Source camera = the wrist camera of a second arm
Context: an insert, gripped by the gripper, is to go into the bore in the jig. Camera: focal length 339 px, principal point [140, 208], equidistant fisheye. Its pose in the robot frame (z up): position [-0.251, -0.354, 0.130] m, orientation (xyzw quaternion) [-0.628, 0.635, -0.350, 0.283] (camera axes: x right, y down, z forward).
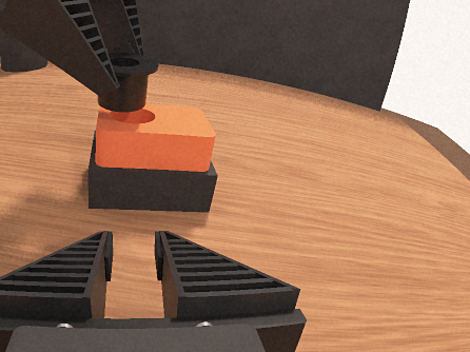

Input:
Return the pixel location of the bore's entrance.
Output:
[132, 114]
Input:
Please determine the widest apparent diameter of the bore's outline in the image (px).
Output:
46 px
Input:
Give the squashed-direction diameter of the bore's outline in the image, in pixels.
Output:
16 px
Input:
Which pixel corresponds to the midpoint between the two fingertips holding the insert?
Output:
[125, 81]
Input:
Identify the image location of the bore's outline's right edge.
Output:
[155, 116]
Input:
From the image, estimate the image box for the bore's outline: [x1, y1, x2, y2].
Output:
[109, 106, 155, 123]
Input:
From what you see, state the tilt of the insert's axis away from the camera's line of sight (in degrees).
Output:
66 degrees
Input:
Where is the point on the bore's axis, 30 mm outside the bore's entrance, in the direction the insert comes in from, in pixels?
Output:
[135, 69]
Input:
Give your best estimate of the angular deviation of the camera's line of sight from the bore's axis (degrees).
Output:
69 degrees
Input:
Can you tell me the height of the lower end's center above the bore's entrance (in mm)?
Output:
11.8 mm
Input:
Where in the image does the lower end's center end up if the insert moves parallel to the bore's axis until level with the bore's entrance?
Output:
[120, 119]
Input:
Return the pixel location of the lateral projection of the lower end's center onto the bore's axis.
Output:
[133, 97]
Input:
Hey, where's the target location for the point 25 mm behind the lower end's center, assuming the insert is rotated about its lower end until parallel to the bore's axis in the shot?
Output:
[124, 61]
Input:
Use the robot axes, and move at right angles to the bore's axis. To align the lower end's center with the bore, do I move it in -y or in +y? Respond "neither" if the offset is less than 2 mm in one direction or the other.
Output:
-y
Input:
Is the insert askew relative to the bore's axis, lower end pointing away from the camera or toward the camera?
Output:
Away
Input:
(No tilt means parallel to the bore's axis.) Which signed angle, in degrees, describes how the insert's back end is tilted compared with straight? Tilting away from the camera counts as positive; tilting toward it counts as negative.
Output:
-5°
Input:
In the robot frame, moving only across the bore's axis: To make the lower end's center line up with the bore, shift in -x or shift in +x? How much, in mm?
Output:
+x, 9.6 mm
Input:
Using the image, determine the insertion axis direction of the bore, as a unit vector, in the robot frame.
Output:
[0.00, 0.00, -1.00]
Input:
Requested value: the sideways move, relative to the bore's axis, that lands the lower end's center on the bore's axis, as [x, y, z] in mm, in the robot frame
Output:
[9.6, -7.5, 0.0]
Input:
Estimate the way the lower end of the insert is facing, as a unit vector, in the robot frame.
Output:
[0.09, 0.00, -1.00]
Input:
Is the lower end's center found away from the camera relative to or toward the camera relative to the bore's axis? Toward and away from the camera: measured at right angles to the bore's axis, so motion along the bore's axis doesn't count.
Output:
Toward
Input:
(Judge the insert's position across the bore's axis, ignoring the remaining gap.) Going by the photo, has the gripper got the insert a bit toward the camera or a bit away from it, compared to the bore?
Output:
A bit toward the camera, 9.9 mm.
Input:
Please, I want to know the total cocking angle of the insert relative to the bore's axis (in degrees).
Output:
5 degrees
